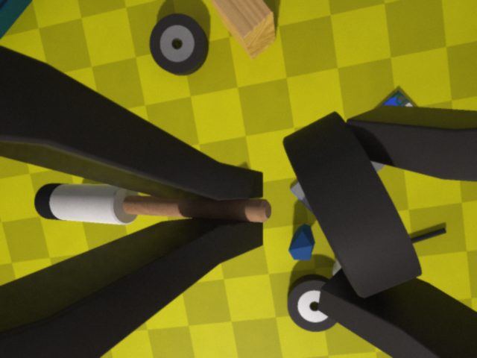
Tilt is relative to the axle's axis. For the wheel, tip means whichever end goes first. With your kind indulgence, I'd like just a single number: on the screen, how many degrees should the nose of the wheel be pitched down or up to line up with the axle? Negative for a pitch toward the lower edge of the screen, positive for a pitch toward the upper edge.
+28°

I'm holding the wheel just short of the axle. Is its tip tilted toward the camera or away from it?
Toward the camera.

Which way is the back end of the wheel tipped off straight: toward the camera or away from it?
The back end is tipped away from the camera.

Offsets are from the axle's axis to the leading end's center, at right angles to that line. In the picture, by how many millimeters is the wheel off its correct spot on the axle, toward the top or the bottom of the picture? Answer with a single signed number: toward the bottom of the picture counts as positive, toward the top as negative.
+0.6 mm

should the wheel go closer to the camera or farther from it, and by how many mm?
farther from the camera, 1.2 mm

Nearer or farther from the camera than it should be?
nearer

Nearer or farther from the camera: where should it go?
farther
